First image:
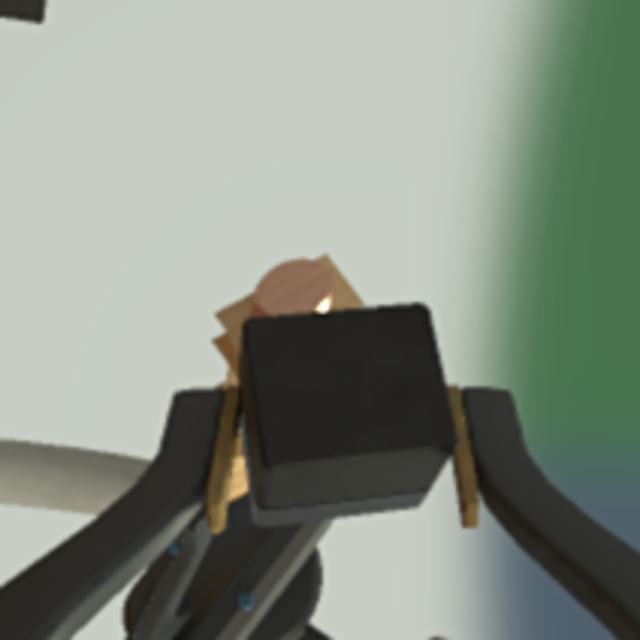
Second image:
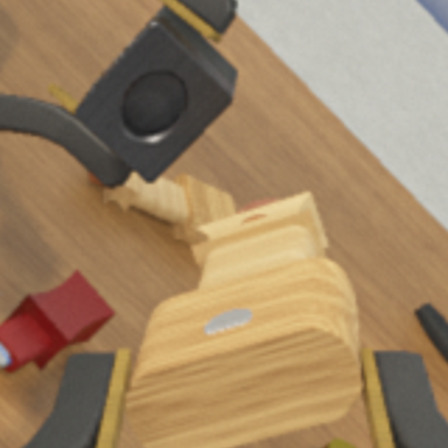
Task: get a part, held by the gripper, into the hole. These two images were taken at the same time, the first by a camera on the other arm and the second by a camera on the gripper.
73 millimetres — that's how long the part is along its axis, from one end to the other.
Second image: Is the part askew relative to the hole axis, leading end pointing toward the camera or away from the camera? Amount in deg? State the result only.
toward, 1°

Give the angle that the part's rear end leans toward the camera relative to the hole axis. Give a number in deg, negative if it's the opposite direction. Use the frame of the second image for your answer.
-1

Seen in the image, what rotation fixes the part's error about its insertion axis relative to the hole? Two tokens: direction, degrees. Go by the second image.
anticlockwise 26

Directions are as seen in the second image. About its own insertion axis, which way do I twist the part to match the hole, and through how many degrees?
Counterclockwise, through 26 degrees.

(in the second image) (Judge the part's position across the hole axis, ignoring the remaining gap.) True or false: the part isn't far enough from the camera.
False

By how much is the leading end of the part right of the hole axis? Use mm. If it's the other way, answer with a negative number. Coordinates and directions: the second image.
+28.4

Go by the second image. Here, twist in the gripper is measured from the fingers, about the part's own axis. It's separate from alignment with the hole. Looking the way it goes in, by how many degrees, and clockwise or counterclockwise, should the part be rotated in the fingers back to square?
It should be rotated 19° clockwise back to square.

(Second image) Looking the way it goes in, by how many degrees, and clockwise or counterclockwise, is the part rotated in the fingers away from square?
It's rotated 19° counterclockwise away from square.

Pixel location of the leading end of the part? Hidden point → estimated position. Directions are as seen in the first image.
(294, 287)

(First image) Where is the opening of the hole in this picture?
(328, 449)

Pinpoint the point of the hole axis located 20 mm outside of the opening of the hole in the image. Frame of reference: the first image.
(316, 490)

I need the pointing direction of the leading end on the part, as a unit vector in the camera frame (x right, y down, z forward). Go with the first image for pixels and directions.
[0.15, -0.38, -0.91]

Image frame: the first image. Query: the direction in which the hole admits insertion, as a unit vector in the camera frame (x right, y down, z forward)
[0.12, -0.37, -0.92]

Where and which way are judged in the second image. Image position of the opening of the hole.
(152, 106)

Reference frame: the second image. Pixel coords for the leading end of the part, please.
(264, 223)

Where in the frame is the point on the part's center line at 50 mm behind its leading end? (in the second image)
(250, 328)

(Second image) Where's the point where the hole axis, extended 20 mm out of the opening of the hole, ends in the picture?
(140, 132)

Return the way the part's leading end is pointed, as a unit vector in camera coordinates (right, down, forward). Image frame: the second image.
[0.08, -0.50, 0.86]

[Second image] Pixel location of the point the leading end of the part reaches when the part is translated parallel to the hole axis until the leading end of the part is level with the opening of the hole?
(264, 212)

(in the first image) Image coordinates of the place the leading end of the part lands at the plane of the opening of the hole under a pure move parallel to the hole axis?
(298, 266)

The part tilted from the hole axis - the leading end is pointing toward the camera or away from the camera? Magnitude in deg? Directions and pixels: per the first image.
away, 1°

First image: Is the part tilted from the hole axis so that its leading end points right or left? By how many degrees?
right, 2°
